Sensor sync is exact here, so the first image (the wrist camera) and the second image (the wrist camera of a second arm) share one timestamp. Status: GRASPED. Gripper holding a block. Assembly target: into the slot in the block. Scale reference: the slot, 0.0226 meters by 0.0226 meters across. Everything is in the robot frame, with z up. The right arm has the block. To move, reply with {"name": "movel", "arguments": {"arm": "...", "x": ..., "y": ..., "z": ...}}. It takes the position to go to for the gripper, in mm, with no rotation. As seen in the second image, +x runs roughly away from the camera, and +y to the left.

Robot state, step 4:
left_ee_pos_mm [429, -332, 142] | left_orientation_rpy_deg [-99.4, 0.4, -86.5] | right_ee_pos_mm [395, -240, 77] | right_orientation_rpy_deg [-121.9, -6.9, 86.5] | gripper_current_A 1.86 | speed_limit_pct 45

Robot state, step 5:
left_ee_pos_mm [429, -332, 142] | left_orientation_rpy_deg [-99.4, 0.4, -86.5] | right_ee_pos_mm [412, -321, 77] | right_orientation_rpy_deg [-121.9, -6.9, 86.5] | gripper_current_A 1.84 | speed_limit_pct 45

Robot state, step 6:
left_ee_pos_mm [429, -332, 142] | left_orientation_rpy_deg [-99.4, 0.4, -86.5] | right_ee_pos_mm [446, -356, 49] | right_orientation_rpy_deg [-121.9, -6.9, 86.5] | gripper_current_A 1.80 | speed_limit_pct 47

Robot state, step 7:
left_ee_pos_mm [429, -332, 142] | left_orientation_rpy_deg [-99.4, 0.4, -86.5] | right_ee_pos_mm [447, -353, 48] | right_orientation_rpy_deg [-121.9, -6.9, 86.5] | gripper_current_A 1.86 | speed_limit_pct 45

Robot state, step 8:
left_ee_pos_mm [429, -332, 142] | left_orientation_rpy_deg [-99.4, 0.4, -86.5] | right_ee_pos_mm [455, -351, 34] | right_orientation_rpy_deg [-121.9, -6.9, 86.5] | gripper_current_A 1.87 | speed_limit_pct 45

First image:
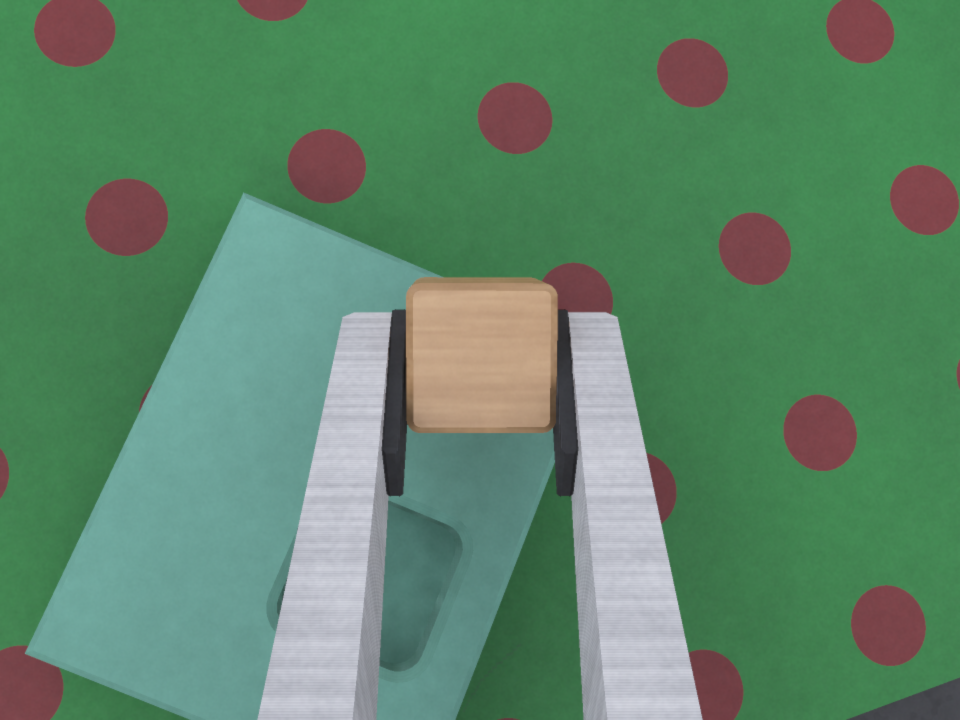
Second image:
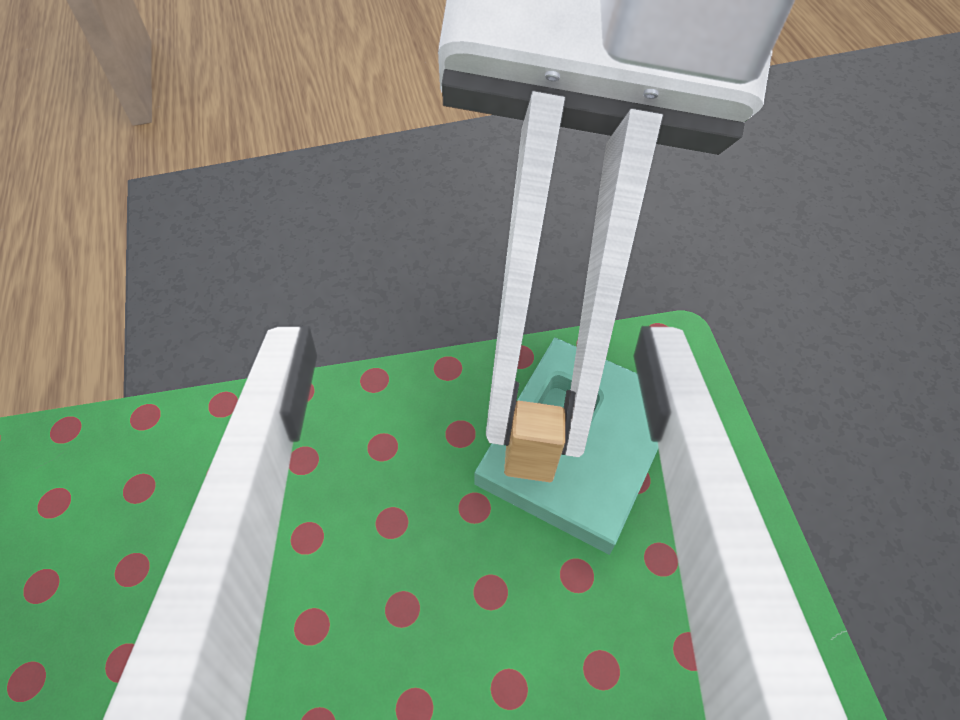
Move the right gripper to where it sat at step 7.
{"name": "movel", "arguments": {"arm": "right", "x": 447, "y": -353, "z": 48}}

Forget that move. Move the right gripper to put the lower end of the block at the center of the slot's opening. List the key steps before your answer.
Now at [455, -351, 34]
Move by [32, -16, -10]
x: 455 + 32 = 487
y: -351 - 16 = -367
z: 34 - 10 = 24
So: {"name": "movel", "arguments": {"arm": "right", "x": 487, "y": -367, "z": 24}}

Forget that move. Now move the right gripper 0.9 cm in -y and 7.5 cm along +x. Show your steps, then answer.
Now at [455, -351, 34]
Move by [75, -9, 0]
x: 455 + 75 = 530
y: -351 - 9 = -360
z: 34 + 0 = 34
So: {"name": "movel", "arguments": {"arm": "right", "x": 530, "y": -360, "z": 34}}

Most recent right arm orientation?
[-121.9, -6.9, 86.5]
